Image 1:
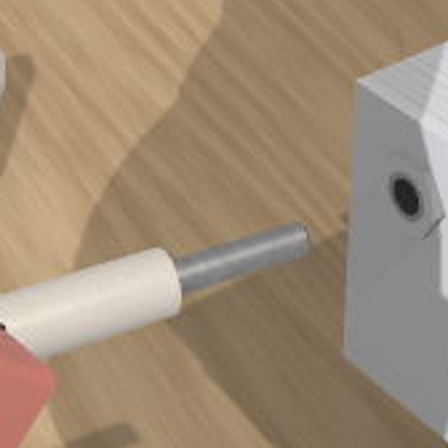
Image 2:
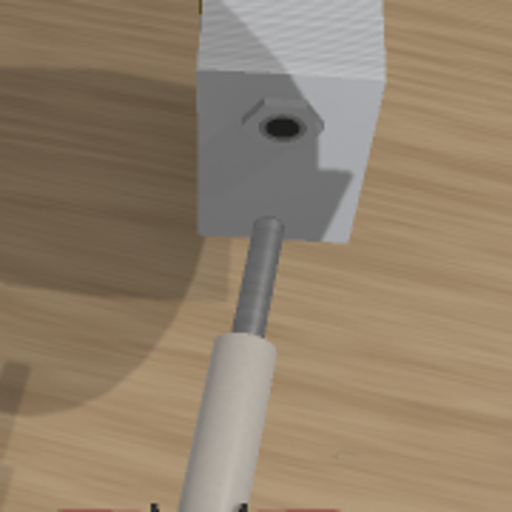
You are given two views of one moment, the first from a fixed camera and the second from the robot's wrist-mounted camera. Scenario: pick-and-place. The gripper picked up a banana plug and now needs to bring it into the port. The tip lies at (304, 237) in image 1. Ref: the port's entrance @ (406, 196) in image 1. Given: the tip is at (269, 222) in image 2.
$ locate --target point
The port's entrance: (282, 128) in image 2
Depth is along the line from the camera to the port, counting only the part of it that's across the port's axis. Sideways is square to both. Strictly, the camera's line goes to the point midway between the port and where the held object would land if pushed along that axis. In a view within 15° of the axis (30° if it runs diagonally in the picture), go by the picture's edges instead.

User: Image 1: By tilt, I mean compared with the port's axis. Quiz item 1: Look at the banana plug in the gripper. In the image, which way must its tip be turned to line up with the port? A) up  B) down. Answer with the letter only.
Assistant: A

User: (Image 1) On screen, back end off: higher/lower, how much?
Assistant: Higher, 7°

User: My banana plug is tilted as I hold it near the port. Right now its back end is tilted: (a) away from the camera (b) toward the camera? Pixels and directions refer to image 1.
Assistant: a

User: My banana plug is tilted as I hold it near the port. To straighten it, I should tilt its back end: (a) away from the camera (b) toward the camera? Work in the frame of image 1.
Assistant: b

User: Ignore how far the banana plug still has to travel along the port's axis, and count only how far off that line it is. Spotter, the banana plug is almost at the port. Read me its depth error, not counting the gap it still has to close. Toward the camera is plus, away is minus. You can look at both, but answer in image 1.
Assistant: -1.0 mm

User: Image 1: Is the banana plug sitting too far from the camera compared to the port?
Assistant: Yes

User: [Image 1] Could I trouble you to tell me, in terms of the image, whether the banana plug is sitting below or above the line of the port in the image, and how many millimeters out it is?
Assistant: Above, 0.9 mm

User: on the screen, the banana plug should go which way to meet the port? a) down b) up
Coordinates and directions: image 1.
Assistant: a
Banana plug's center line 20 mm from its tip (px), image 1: (148, 286)
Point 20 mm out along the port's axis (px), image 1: (274, 260)
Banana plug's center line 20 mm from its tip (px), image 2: (242, 362)
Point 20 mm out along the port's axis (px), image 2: (279, 259)
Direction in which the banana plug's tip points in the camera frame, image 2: [0.19, -0.87, 0.46]
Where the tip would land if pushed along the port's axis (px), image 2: (272, 127)
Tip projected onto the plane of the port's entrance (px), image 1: (398, 191)

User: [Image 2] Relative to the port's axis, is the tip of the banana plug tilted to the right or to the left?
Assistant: Right

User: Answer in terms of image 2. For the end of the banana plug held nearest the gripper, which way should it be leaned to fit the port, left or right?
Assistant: right
